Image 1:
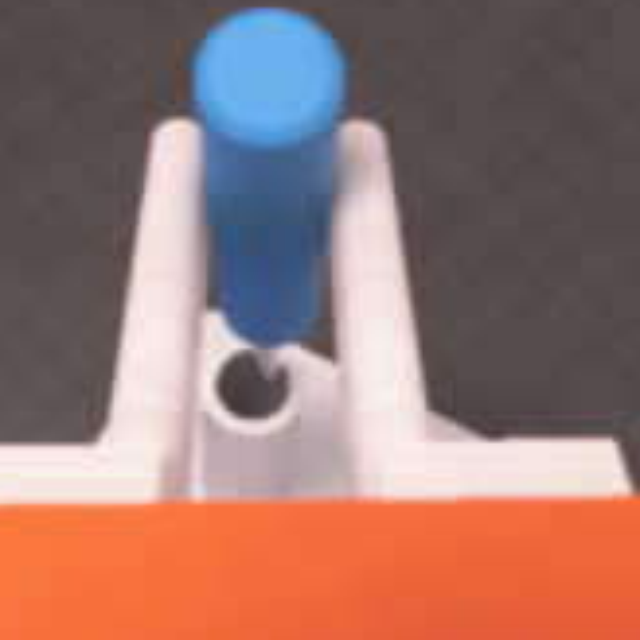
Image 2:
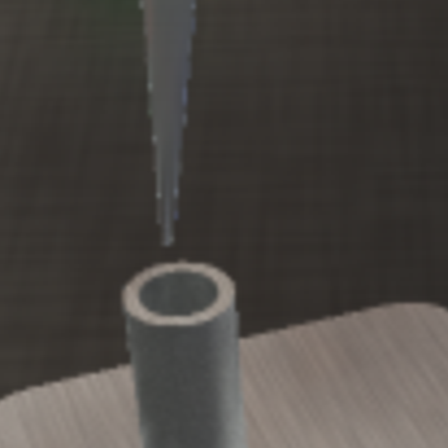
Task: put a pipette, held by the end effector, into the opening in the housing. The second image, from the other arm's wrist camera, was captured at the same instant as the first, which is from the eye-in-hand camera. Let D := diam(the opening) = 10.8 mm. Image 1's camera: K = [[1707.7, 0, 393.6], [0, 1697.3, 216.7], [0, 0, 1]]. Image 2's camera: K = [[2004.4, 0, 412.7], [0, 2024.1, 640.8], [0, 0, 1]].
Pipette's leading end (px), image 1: x=269, y=375
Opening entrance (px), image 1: x=253, y=384
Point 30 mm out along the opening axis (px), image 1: x=259, y=311
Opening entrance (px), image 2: x=178, y=293
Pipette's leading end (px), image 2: x=167, y=243
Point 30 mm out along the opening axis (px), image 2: x=157, y=84
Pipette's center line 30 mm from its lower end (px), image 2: x=168, y=22
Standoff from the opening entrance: 6.5 mm
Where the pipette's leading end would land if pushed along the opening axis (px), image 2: x=171, y=285
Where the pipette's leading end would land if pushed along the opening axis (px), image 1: x=268, y=389
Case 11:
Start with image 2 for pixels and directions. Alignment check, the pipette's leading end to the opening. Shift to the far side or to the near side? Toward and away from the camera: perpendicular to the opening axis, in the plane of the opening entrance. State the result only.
Near side
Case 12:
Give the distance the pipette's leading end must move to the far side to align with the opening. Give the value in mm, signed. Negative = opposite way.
-2.0
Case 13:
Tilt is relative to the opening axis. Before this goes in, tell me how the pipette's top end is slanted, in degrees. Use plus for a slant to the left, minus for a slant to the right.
-5.7°
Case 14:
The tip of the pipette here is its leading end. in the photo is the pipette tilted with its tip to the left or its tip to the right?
left
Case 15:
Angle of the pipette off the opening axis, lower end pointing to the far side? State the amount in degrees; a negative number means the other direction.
-2.3
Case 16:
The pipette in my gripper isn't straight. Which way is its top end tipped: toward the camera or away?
Away from the camera.
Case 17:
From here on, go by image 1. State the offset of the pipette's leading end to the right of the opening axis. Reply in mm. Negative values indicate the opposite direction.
2.1
